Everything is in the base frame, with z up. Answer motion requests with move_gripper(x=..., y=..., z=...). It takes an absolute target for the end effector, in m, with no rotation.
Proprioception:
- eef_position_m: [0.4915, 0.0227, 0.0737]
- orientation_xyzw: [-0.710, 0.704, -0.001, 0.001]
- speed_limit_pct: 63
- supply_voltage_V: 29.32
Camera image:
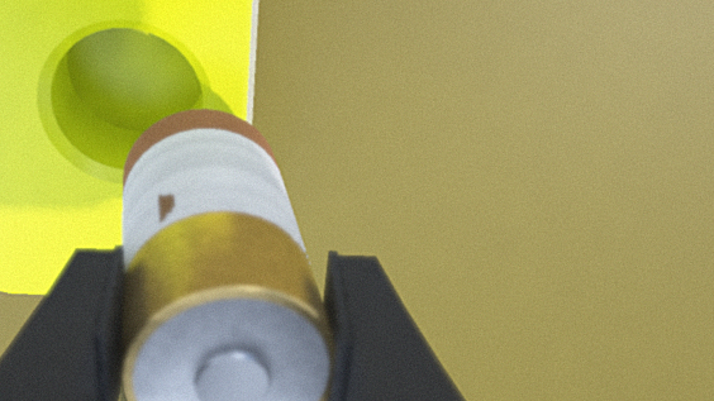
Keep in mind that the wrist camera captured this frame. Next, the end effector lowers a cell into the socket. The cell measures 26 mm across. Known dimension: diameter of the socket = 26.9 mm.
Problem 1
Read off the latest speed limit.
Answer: 63%
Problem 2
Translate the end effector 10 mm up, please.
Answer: move_gripper(x=0.4915, y=0.0227, z=0.0837)
